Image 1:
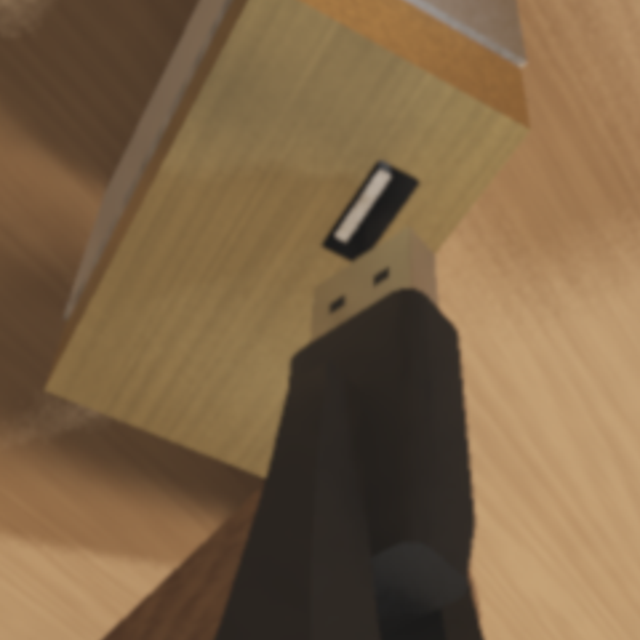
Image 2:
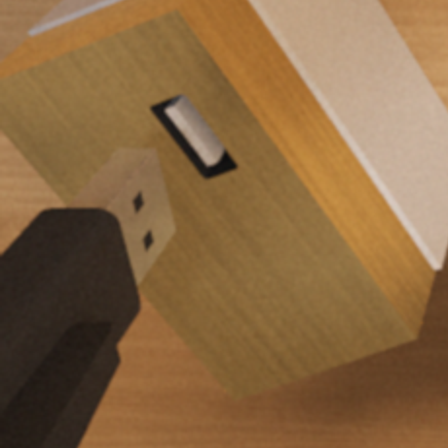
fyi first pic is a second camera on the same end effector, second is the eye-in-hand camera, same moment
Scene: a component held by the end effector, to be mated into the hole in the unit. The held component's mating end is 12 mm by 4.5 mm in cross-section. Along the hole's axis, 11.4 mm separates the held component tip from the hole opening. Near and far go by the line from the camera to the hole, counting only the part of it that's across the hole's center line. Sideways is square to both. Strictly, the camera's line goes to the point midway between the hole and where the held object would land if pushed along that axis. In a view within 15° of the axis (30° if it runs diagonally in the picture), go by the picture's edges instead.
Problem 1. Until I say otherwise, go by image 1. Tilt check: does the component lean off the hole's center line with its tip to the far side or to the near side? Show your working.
If it were straight, the component would be seen about 37° from end-on
It's seen about 35° from end-on
Its tail end leans 37 - 35 = 2° to the near side, so its tip points to the far side
So: far side

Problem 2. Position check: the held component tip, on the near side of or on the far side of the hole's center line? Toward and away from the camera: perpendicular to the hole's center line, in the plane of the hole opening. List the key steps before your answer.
Image 1: tip at (373, 271), hole at (369, 214)
Image 2: tip at (147, 189), hole at (194, 137)
Let g be the gap along the axis, d the offset away from image 1's camera, and s the offset to the right in image 1
s ≈ 0.6 mm
In image 1 it looks 5.5 mm out along the axis: 0.56 g + 0.83 d = 5.5
In image 2 it looks -1.0 mm across the axis (right is positive): 1.0 d + 0.03 s = -1.0
Solving: g = 11.3 mm, d = -1.0 mm
So: near side

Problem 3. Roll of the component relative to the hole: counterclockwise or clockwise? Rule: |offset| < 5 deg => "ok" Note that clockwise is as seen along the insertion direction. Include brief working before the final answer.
Across its tip, its midline runs from (326, 301) to (423, 240)
Matched to the hole, that would run from (343, 313) to (405, 226)
So it's rolled about 22° clockwise
So: clockwise

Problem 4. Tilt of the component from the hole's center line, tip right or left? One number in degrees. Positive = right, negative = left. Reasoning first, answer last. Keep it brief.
Tip at (373, 271)
30 mm back along its center line: (373, 489)
If it were straight, that would be at (367, 498)
The difference has a component of 6.1 px right
At about 12.58 px/mm, that's 6.1 / 12.58 = 0.5 mm
Its tail end leans asin(0.5 / 30) = 1° that way, so its tip points left
So: -1
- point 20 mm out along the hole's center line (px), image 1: (365, 335)
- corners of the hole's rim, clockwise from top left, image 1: (378, 158), (422, 181), (361, 266), (319, 246)
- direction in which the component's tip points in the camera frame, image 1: [0.00, -0.67, 0.74]
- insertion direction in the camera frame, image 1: [0.02, -0.70, 0.71]
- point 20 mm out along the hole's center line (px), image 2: (117, 249)
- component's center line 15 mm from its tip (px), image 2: (76, 281)
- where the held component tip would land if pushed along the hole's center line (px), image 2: (189, 130)
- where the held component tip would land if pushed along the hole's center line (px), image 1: (375, 206)

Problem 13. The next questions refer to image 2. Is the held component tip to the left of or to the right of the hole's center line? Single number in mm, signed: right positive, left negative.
-1.0

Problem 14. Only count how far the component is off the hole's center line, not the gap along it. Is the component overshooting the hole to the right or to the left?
left
